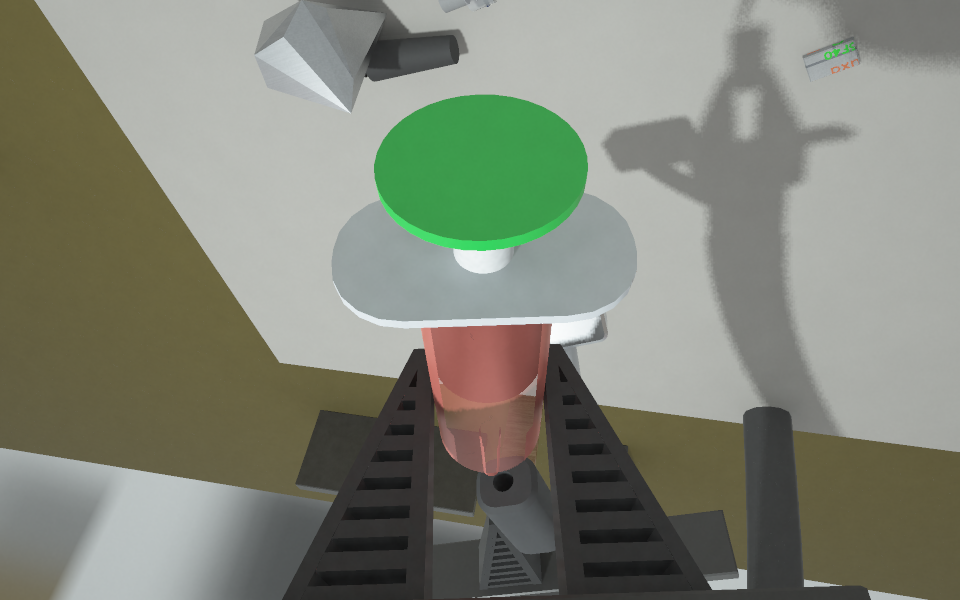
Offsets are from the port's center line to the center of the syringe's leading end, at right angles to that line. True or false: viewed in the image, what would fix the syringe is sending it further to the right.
True

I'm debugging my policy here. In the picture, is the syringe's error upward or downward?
Upward

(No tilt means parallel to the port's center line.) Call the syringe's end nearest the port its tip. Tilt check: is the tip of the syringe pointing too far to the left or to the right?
left

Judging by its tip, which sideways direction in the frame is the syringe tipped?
Left
